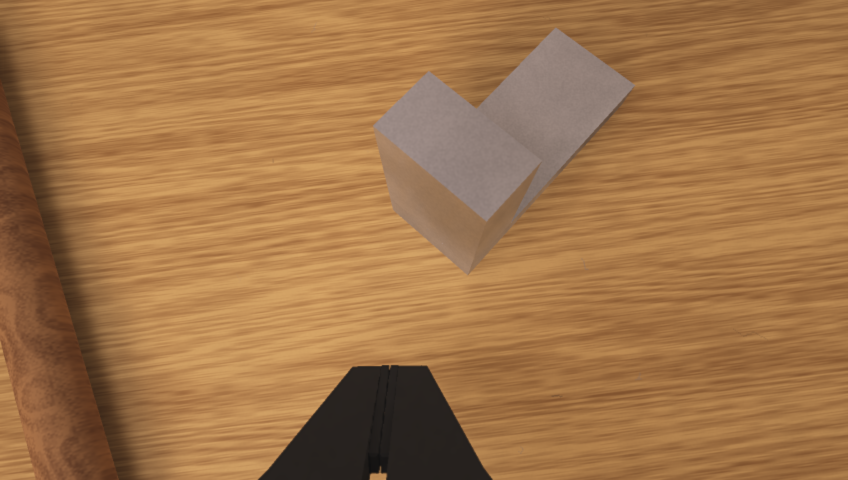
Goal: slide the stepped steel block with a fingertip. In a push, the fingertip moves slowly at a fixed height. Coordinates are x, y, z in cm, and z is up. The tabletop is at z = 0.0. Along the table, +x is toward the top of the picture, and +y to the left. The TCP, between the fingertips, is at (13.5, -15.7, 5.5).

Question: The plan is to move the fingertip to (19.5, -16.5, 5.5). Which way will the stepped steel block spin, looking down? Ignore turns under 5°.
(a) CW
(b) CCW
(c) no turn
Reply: a
